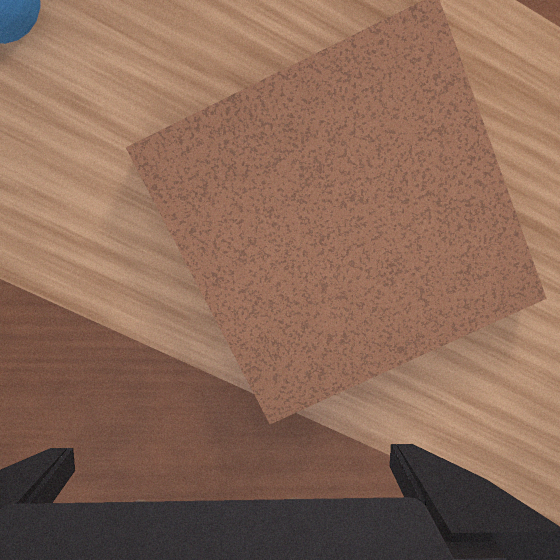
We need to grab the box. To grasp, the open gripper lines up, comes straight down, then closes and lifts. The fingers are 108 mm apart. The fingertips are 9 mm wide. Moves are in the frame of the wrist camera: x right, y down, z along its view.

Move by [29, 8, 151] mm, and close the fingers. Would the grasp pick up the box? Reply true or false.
false

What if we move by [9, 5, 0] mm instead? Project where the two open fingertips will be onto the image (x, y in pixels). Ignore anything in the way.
[101, 473] and [415, 468]

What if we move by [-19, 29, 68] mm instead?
[101, 460] and [317, 457]

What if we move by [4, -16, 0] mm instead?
[85, 411] and [400, 408]
